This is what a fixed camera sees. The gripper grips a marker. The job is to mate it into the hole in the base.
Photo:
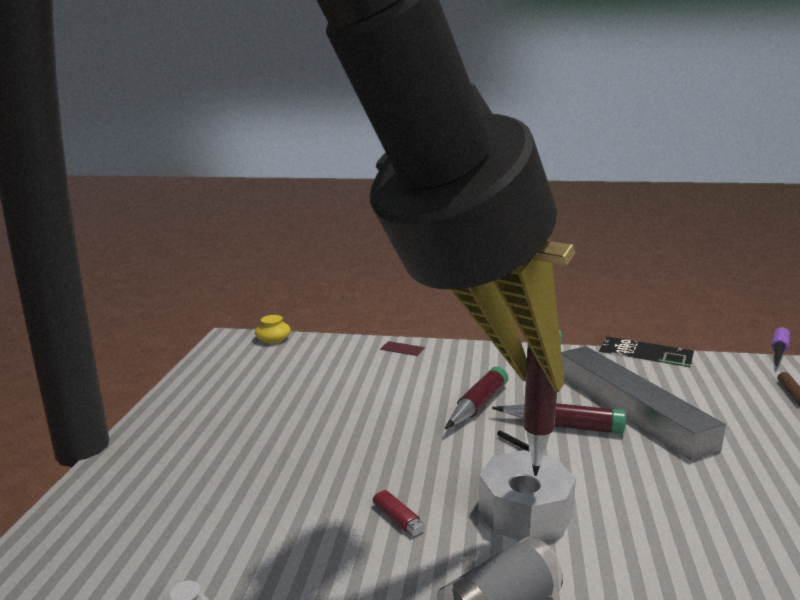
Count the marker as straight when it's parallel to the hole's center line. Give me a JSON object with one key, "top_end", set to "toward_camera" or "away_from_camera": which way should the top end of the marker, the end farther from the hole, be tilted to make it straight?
{"top_end": "away_from_camera"}
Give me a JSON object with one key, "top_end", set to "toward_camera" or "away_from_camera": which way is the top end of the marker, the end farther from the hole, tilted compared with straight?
{"top_end": "toward_camera"}
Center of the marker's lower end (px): (535, 475)
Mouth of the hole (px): (524, 483)
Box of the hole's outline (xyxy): [509, 474, 539, 492]
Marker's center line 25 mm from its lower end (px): (537, 443)
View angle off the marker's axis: 50°
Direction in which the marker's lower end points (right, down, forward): [0.04, 0.90, 0.44]
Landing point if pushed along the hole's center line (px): (534, 484)
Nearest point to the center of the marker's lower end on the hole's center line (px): (525, 474)
